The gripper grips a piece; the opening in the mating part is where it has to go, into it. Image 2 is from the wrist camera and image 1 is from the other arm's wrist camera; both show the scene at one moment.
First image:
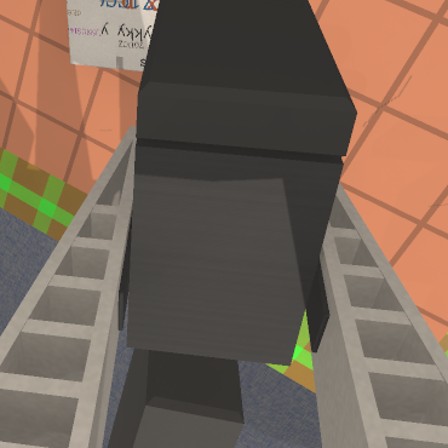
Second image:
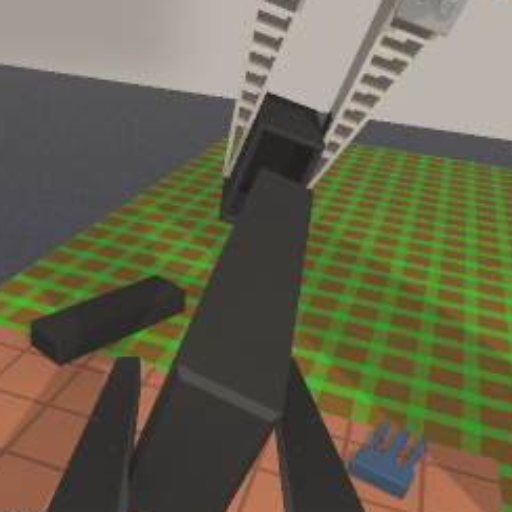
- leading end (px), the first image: (194, 338)
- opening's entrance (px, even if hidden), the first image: (207, 267)
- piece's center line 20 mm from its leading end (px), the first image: (172, 405)
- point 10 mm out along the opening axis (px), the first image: (202, 309)
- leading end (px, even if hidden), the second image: (266, 221)
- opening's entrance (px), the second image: (270, 184)
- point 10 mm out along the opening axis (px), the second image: (270, 197)
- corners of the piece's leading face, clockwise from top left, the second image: (264, 170), (309, 191), (268, 270), (225, 250)
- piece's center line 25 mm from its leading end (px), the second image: (256, 254)
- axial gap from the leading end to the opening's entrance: 21.6 mm
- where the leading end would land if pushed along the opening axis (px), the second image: (265, 192)
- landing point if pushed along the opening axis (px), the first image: (206, 253)

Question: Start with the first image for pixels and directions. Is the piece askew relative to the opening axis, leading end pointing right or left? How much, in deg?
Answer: 8° right

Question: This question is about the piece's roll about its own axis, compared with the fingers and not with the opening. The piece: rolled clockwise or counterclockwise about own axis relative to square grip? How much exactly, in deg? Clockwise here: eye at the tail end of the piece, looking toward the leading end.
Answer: 23° clockwise

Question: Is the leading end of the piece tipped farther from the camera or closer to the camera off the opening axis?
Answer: farther

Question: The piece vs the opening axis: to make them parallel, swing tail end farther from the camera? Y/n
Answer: yes

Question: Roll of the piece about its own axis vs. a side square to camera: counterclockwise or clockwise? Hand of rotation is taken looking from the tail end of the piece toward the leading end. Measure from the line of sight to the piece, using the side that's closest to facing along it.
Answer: clockwise

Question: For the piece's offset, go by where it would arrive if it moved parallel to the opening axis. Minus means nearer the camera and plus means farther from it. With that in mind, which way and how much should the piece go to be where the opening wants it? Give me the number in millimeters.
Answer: -3.3 mm

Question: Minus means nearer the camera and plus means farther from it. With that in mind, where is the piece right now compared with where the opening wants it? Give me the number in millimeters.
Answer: +3.3 mm

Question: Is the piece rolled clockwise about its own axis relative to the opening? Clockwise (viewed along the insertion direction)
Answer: yes

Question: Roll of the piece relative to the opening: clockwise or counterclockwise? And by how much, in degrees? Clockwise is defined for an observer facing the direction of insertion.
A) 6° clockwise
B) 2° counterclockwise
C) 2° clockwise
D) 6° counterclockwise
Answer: C

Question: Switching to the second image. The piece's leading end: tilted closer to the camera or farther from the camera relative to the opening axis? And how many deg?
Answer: 6° farther
